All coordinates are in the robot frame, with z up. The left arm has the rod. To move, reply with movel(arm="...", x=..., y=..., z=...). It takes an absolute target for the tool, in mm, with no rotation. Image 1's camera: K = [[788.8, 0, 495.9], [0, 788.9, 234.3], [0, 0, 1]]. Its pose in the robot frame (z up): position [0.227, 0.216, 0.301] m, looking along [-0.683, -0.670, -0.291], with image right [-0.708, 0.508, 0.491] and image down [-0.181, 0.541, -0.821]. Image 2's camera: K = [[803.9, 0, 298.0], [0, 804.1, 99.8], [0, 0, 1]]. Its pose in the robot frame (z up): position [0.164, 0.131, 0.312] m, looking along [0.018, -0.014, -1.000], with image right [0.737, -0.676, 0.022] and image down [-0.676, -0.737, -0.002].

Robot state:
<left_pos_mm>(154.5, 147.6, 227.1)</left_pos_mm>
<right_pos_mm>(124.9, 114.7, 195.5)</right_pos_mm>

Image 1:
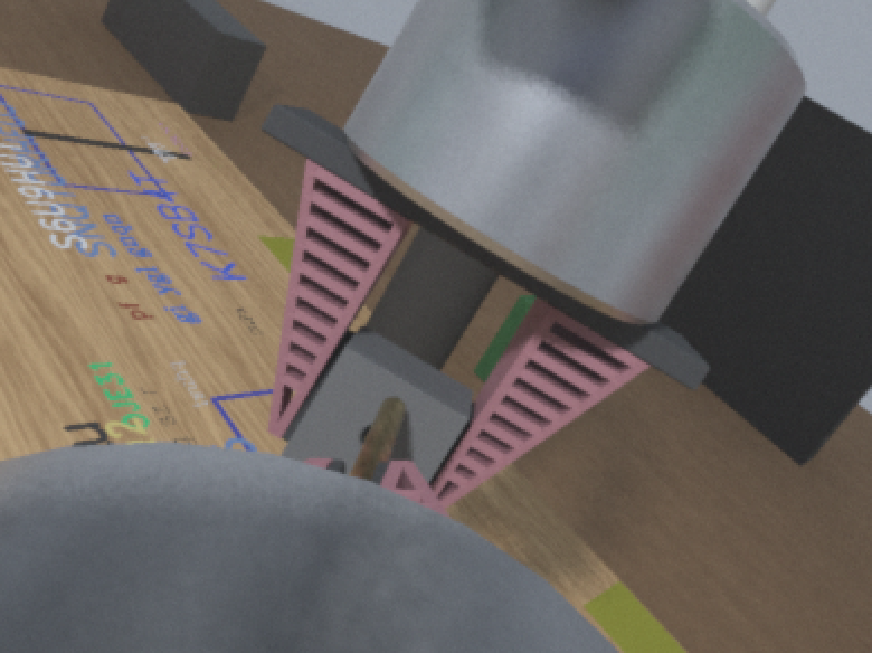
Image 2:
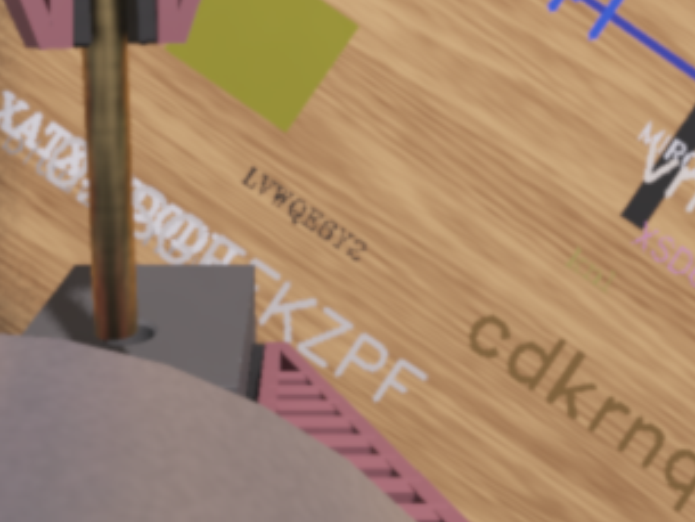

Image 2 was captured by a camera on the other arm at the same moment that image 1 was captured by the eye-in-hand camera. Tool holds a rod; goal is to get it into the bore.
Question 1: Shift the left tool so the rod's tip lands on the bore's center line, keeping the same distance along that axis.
movel(arm="left", x=155.1, y=149.1, z=217.9)
